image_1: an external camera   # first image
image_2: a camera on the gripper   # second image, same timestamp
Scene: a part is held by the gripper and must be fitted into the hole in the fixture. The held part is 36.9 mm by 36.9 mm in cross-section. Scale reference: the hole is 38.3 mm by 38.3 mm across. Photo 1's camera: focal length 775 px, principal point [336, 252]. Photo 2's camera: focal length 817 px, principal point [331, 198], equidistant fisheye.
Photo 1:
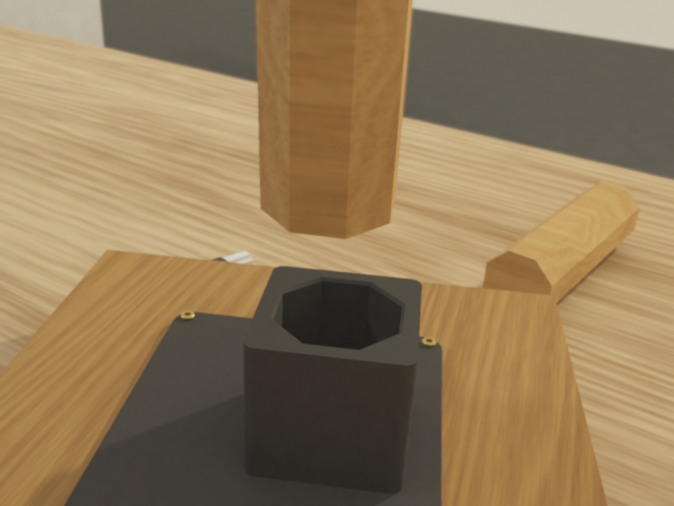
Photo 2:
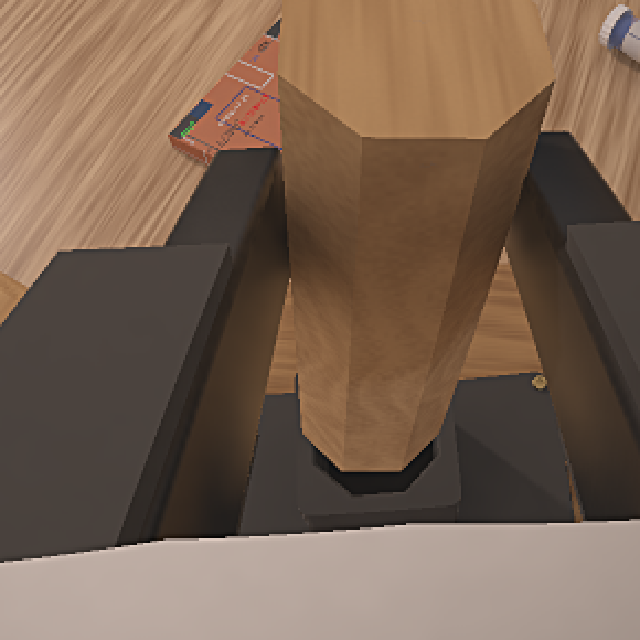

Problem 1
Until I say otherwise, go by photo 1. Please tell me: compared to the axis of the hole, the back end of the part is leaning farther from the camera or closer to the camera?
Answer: closer

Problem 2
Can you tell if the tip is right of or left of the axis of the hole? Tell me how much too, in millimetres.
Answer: left, 4.7 mm
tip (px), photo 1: [329, 202]
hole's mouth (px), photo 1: [339, 310]
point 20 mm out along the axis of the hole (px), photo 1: [342, 253]
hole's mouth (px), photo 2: [375, 435]
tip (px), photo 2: [370, 407]
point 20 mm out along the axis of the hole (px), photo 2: [371, 412]
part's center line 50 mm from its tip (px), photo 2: [381, 323]
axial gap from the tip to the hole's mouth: 36.0 mm
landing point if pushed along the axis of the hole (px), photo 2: [377, 448]
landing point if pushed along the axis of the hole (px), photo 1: [323, 309]
